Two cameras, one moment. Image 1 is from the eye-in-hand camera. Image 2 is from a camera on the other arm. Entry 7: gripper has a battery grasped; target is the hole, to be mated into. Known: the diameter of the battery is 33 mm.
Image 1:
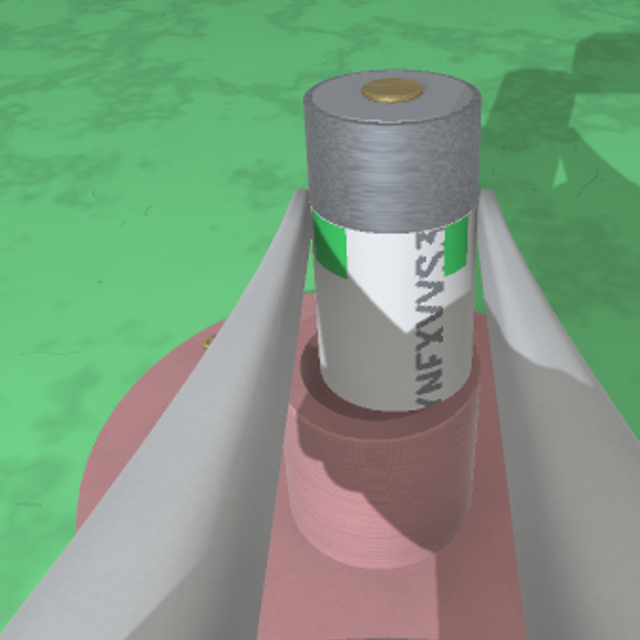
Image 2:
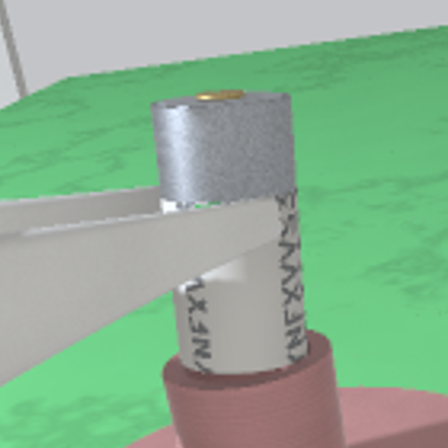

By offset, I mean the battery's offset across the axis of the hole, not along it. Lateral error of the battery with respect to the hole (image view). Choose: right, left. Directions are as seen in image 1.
Right
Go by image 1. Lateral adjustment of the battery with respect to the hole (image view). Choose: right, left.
Left
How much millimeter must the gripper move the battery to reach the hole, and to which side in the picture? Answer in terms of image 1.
3.8 mm to the left
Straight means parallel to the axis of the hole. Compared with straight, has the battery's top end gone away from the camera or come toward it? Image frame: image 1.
Away
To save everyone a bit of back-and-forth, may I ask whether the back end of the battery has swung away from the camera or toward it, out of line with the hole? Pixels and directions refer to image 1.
Away
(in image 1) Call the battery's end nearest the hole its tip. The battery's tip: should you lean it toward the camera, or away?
away
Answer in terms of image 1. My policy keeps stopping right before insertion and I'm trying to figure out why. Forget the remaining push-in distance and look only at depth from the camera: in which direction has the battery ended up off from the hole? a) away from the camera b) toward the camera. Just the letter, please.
b
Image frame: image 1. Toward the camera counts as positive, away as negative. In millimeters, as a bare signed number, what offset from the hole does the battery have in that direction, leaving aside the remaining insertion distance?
2.4
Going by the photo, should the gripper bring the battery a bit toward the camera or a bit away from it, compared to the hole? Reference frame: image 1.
A bit away from the camera, 2.4 mm.
